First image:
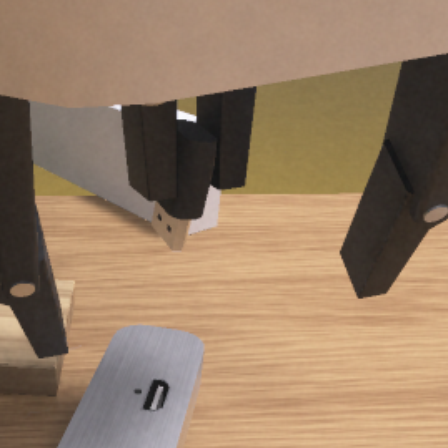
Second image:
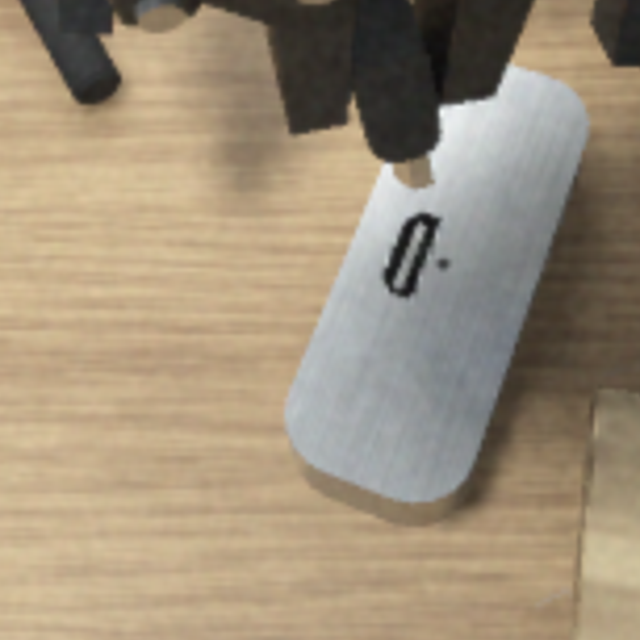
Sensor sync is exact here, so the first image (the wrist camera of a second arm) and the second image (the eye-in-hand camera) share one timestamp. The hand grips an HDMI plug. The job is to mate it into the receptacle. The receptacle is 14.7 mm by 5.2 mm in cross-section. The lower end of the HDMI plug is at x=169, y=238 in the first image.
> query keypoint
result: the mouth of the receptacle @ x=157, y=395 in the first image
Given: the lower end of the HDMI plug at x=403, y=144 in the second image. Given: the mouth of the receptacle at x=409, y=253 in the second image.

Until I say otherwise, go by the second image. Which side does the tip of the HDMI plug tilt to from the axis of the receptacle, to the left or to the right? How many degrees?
7° right
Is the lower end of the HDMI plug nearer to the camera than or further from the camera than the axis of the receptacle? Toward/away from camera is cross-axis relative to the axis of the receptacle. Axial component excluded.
Nearer
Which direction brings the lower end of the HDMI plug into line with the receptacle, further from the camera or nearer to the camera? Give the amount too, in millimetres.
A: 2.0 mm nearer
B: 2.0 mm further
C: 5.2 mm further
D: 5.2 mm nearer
C
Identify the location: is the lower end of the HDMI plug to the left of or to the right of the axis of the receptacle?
Left
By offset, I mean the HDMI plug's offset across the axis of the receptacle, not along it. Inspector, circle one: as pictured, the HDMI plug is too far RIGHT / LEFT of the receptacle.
Left
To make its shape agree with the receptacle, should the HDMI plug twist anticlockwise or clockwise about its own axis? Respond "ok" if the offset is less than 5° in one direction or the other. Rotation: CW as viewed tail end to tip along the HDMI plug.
Clockwise
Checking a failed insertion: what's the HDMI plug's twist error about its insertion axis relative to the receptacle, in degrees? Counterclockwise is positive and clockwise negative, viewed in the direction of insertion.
34°
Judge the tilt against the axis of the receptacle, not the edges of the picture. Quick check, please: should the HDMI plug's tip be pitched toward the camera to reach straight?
No
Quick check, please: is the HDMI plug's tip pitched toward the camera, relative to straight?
Yes
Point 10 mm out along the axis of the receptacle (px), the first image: x=159, y=365
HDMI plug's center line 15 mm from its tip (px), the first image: x=181, y=183
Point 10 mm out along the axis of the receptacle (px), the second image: x=410, y=225
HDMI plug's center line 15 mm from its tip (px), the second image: x=389, y=78
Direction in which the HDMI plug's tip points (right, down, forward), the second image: [0.22, 0.55, 0.81]
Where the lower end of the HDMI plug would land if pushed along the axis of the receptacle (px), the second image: x=403, y=284
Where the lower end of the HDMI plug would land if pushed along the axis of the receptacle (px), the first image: x=158, y=384
